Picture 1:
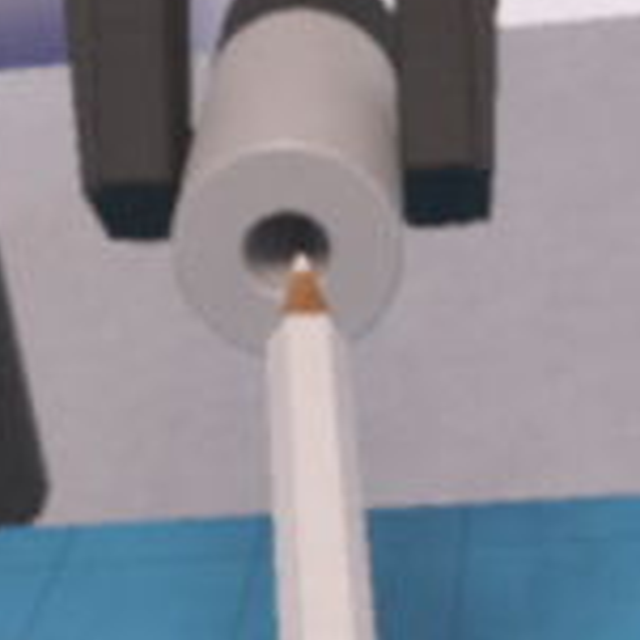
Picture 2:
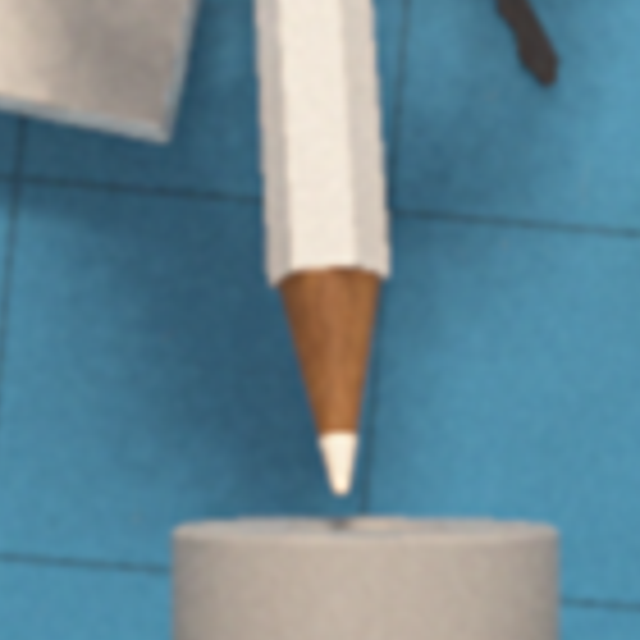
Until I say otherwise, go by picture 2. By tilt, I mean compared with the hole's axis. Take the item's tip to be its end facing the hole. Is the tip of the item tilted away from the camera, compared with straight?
No
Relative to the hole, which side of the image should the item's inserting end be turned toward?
Left
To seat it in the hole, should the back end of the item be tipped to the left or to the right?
right
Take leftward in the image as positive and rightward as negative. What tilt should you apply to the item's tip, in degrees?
3°
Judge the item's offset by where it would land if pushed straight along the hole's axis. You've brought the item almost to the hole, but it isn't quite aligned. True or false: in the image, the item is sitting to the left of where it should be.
True
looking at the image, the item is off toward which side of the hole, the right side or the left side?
the left side
